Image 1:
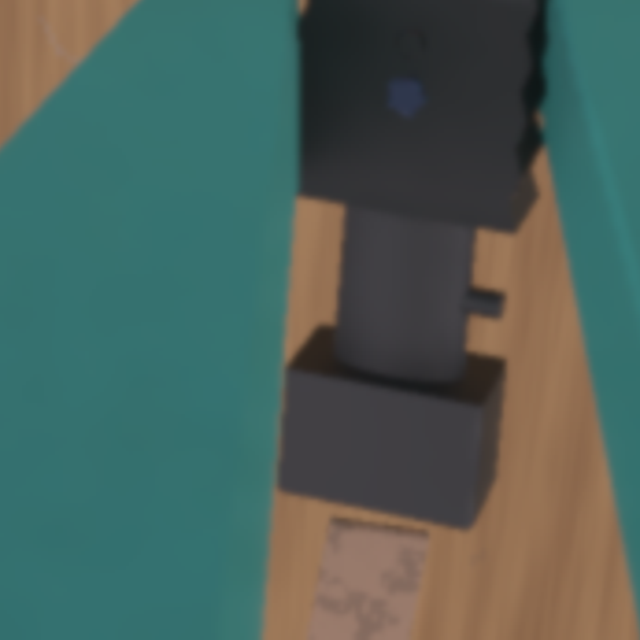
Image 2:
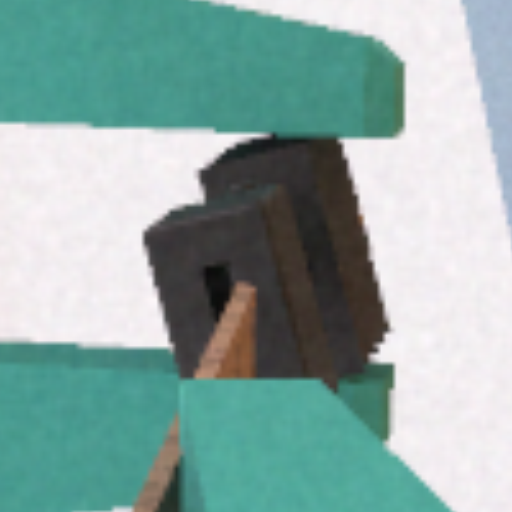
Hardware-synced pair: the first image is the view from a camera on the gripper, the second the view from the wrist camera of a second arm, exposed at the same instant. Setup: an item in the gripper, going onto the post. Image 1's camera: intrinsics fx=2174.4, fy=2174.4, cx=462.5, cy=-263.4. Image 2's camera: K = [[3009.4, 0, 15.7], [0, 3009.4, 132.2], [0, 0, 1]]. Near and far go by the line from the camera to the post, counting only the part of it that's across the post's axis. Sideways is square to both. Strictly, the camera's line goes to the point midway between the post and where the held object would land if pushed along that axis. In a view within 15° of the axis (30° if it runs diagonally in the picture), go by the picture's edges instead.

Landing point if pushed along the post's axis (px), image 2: (221,343)

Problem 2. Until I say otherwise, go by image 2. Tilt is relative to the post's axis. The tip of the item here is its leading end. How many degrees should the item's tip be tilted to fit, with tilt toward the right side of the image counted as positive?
4°

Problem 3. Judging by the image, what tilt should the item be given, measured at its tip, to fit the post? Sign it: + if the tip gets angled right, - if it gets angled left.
4°
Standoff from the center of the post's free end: 3.6 mm
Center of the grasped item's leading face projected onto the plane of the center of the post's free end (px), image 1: (377,536)

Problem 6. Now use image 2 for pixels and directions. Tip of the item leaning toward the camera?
Yes
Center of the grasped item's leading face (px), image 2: (229,325)
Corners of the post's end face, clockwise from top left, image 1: (330,513), (429,528), (430,536), (330,522)
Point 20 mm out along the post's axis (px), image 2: (283,252)
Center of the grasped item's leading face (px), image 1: (387,486)
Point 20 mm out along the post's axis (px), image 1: (434,248)
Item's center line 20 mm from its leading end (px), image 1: (412,195)
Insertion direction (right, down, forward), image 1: [-0.18, 0.96, 0.20]

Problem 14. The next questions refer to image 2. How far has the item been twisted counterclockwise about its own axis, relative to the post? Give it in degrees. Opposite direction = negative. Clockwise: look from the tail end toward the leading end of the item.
-17
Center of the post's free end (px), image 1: (380,525)
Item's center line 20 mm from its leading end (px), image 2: (280,270)
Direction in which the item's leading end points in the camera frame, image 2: [-0.23, 0.11, -0.97]
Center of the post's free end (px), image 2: (245,341)

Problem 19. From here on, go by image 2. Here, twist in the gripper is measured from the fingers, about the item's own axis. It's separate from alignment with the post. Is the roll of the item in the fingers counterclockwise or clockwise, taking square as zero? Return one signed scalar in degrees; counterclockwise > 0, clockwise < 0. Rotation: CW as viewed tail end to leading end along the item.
-16
